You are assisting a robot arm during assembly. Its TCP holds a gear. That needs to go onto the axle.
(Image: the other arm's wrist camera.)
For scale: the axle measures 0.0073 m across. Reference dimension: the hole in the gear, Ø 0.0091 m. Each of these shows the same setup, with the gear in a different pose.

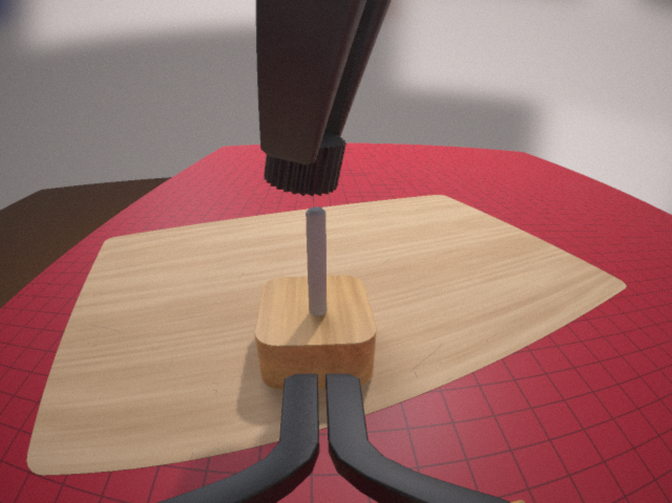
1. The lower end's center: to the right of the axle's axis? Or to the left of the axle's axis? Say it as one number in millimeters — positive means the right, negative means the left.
-5.2

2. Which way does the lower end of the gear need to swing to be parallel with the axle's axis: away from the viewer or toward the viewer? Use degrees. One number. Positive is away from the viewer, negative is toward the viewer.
-8

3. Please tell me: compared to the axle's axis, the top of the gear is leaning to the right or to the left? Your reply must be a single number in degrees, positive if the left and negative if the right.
-10

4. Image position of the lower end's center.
(300, 180)

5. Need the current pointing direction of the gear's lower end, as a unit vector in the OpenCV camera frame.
[-0.19, 0.84, 0.50]

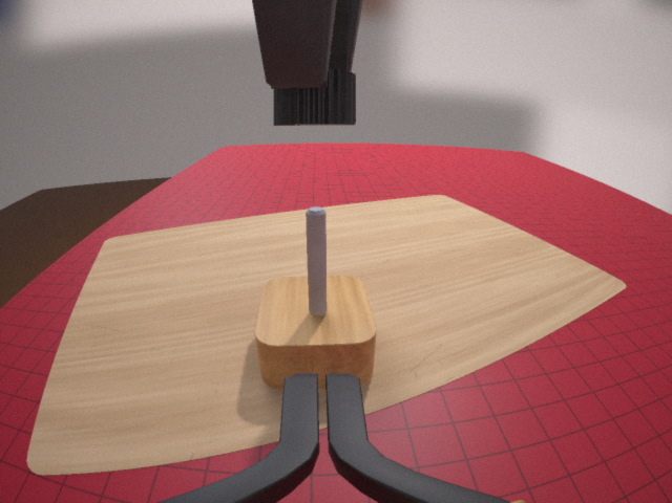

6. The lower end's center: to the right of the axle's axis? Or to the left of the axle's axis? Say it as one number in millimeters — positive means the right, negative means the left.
-0.2

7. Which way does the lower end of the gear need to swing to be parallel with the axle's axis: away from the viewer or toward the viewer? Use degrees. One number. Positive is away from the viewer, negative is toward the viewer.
+5

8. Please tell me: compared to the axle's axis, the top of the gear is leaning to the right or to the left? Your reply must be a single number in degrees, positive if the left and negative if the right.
0

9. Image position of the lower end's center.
(314, 124)

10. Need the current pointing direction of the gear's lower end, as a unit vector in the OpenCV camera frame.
[-0.01, 0.95, 0.31]

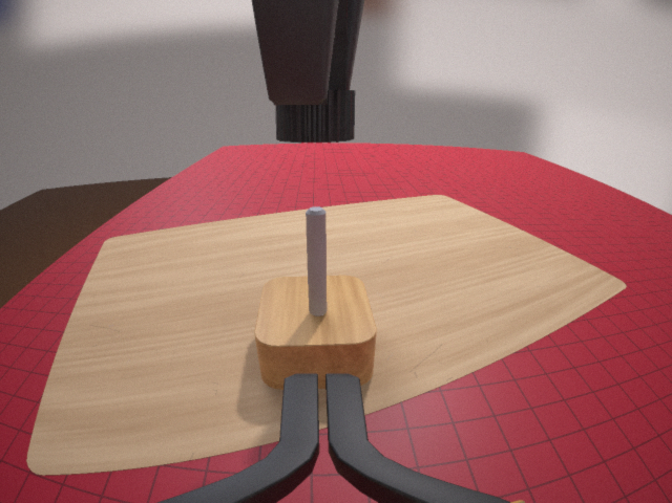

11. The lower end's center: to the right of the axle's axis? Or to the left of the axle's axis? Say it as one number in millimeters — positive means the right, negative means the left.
0.0

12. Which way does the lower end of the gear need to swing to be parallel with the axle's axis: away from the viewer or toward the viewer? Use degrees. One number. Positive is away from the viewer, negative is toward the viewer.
0

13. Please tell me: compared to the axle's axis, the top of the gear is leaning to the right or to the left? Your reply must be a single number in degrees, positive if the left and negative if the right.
0

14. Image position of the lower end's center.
(315, 138)

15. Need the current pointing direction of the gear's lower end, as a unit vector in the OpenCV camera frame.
[-0.01, 0.92, 0.40]

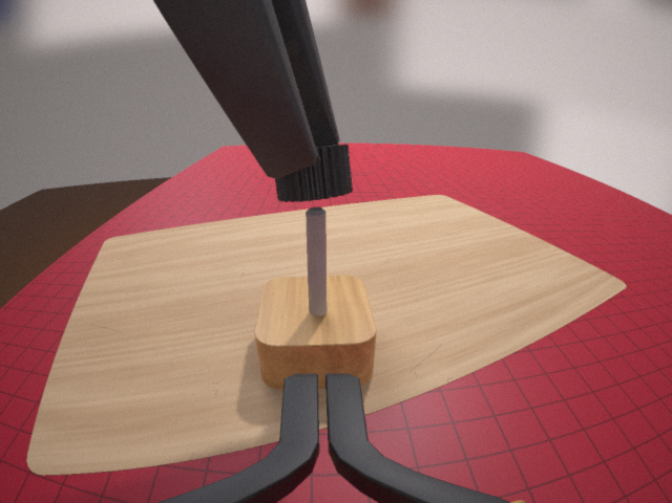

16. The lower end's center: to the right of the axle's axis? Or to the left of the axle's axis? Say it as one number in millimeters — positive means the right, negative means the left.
-0.2

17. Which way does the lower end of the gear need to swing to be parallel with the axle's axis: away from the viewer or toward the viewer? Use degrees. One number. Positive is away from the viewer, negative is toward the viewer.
+8

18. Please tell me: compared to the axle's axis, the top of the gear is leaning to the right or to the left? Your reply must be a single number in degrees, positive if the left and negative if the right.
+6

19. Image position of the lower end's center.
(315, 194)

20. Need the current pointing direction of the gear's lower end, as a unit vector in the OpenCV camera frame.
[0.10, 0.96, 0.28]
